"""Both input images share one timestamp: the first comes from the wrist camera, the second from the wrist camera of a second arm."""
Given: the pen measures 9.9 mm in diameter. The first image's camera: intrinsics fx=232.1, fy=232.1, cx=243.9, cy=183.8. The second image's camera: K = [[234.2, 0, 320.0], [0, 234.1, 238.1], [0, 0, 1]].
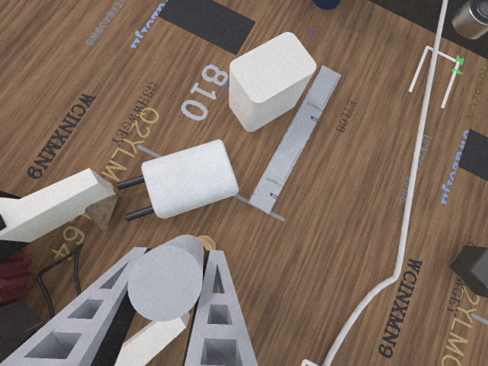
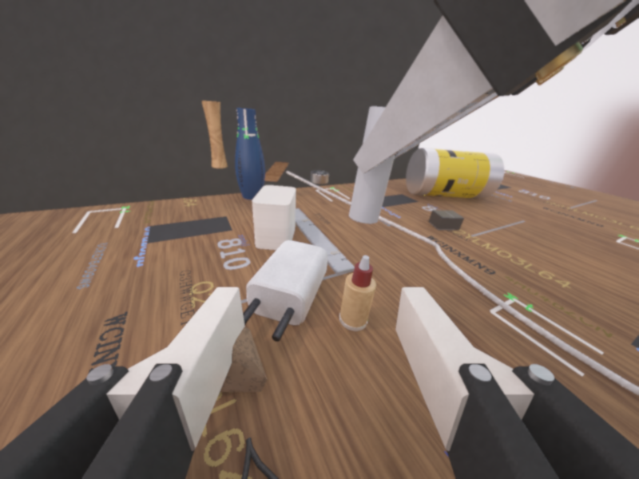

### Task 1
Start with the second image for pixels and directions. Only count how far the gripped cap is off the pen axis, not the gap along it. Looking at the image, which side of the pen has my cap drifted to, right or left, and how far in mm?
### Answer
Left, 4.5 mm

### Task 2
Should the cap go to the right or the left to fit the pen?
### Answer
It should go to the right.

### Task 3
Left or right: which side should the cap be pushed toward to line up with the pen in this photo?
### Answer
right

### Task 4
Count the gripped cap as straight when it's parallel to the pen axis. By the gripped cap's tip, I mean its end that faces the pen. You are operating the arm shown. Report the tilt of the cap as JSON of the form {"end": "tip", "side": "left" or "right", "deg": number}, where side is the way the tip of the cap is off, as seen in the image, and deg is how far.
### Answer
{"end": "tip", "side": "left", "deg": 2}

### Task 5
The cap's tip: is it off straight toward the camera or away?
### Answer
Toward, by 5°.

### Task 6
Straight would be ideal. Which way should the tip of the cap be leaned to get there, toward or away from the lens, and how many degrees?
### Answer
Away from the lens, 5°

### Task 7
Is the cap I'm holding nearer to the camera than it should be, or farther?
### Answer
It's farther than it should be.

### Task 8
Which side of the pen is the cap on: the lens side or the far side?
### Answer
the far side
